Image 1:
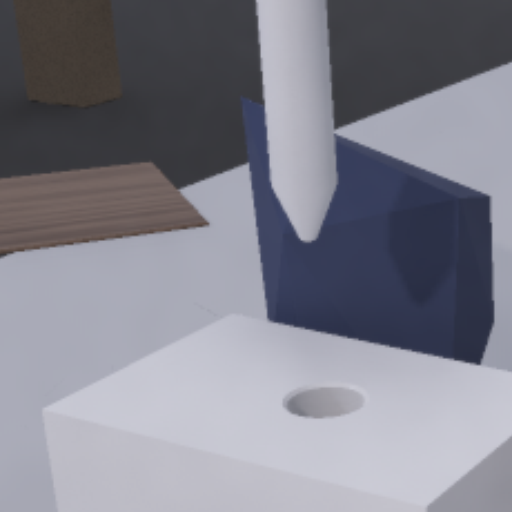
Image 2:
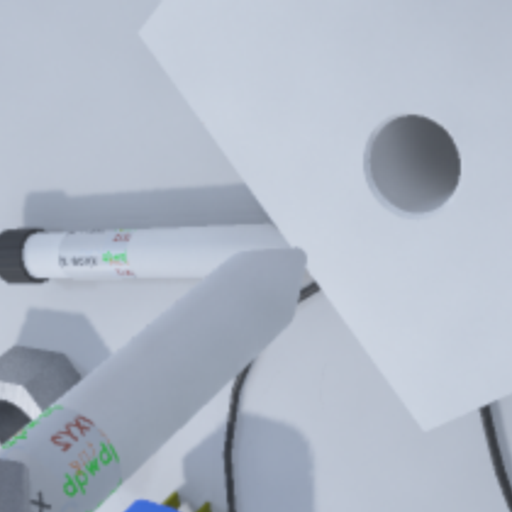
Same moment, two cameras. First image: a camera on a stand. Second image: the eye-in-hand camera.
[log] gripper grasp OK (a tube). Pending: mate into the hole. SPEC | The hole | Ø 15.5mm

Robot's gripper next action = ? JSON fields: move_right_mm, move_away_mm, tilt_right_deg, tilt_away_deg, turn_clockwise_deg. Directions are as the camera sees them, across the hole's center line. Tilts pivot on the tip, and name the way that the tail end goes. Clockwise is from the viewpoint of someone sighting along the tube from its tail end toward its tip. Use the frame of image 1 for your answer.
{"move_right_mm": 1.1, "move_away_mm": -0.6, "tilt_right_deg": 0, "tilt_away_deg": 0, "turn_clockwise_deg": 0}
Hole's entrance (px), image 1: (325, 399)
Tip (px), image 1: (308, 238)
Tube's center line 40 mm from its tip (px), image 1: (293, 29)
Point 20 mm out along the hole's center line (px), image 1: (319, 307)
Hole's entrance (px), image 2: (411, 167)
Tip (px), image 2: (298, 257)
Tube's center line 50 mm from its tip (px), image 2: (77, 453)
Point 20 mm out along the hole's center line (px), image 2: (351, 221)
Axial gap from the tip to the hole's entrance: 34.0 mm
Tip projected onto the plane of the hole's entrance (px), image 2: (406, 161)
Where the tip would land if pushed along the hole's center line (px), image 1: (320, 398)
